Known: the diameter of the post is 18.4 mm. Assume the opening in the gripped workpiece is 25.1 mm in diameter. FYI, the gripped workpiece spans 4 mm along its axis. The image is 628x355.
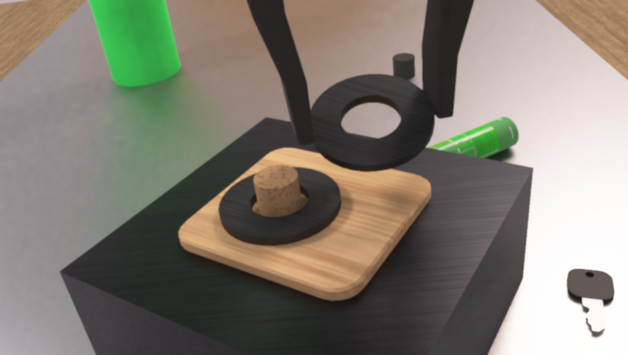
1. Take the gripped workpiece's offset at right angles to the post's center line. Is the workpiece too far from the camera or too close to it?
Too far from the camera, by 11.7 mm.
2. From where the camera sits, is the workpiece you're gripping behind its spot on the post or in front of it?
Behind
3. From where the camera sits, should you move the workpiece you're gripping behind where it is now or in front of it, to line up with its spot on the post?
In front
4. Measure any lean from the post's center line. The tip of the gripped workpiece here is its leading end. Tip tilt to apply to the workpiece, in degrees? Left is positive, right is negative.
+2°
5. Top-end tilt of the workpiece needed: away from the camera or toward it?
The top end needs tilting 19° away from the camera.
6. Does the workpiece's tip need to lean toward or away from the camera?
It needs to lean toward the camera.
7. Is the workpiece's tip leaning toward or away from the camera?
It's leaning away from the camera.
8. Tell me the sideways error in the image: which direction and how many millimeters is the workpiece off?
Right, 42.0 mm
